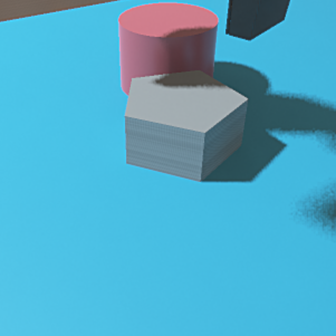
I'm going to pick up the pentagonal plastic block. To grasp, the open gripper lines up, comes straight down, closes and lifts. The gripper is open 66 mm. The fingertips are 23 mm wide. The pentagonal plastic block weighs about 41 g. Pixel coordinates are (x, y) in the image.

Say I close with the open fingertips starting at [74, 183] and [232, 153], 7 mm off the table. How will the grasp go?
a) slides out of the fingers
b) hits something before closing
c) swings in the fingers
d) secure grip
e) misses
b
